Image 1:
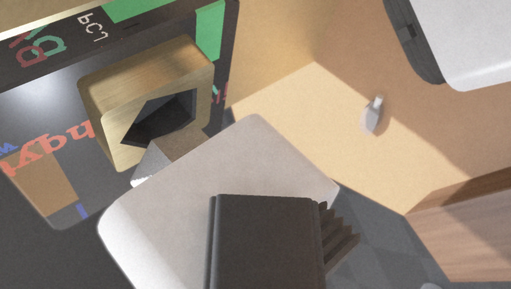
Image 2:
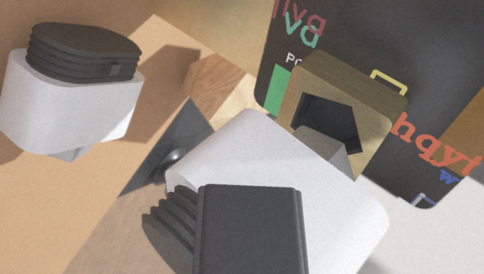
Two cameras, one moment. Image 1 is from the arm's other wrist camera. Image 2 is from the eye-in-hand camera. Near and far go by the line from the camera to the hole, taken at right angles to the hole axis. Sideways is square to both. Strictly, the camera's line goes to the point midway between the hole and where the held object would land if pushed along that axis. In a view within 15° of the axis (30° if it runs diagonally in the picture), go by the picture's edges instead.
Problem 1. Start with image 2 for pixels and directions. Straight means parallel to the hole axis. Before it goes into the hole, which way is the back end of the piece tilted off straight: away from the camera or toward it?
The back end is tilted 7° away from the camera.
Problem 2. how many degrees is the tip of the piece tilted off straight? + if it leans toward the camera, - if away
+7°
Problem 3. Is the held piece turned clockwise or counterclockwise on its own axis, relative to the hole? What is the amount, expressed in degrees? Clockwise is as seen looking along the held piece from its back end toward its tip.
Clockwise, 1°
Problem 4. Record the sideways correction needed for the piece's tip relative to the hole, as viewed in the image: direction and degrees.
Left, 3°
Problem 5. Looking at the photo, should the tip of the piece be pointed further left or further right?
It should be pointed further left.
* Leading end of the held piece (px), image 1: [166, 156]
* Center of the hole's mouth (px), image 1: [163, 121]
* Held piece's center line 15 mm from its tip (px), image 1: [196, 189]
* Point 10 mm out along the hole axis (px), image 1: [180, 143]
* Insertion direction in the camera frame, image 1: [-0.60, -0.73, 0.32]
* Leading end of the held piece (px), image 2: [323, 156]
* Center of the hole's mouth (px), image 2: [324, 128]
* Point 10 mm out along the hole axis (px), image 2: [311, 143]
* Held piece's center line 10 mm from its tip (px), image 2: [305, 174]
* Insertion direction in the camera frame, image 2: [0.60, -0.55, 0.58]
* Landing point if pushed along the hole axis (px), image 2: [339, 137]
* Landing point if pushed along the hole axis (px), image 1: [147, 129]
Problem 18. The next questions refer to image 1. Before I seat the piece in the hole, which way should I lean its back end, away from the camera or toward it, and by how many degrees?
Away from the camera, by 5 degrees.
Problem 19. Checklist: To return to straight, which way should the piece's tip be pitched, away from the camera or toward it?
The tip should be pitched 5° toward the camera.
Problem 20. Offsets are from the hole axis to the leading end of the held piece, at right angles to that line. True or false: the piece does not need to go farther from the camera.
False
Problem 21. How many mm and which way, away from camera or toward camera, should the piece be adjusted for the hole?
2 mm away from the camera.
